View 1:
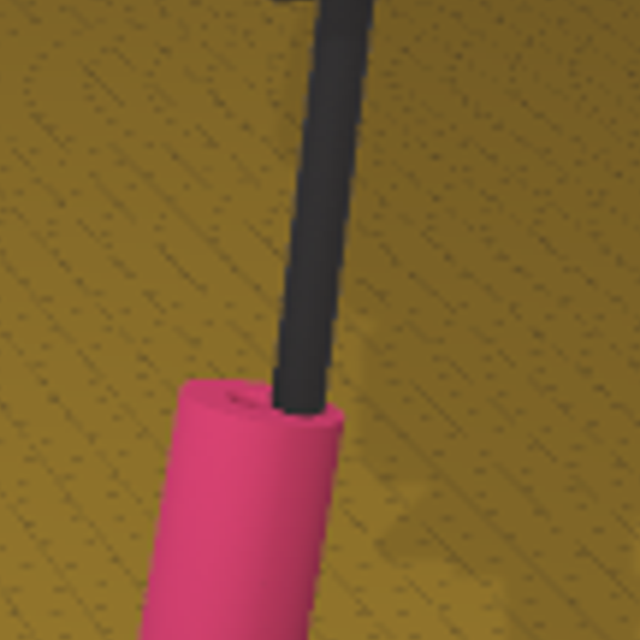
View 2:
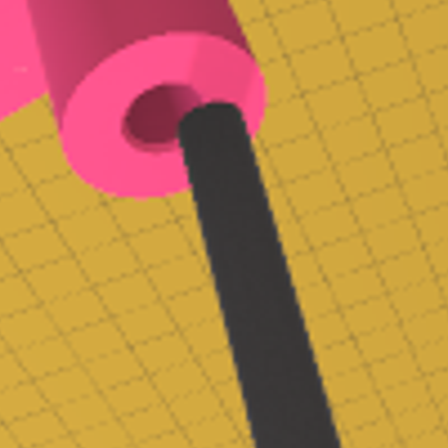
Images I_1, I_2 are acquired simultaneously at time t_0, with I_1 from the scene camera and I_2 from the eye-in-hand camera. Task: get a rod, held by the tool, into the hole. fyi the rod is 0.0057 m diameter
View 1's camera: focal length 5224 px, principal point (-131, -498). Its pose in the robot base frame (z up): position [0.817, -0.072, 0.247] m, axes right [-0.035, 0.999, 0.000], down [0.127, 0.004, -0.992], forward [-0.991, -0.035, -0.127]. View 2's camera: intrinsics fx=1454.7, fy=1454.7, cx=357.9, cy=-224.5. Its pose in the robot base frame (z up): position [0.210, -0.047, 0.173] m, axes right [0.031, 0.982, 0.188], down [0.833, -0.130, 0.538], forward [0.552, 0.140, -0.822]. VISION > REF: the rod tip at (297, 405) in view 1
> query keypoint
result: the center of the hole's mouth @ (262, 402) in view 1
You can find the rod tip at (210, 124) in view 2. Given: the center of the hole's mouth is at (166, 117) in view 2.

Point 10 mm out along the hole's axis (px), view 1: (278, 306)
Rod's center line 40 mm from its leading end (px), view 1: (342, 31)
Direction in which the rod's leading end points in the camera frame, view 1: [-0.10, 0.97, 0.21]
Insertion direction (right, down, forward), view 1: [-0.16, 0.98, 0.07]
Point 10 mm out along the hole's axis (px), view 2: (196, 204)
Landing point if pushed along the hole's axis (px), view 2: (208, 120)
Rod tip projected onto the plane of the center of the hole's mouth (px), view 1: (296, 411)
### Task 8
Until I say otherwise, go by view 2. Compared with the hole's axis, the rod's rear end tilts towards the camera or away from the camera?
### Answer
Away
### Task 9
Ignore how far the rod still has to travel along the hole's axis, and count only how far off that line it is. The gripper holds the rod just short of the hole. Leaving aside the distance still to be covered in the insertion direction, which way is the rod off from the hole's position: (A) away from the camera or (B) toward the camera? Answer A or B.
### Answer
A
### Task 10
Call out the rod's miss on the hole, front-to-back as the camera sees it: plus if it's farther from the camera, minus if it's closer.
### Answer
+2.0 mm
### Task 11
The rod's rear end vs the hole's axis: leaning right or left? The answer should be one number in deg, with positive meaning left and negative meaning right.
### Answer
4.4
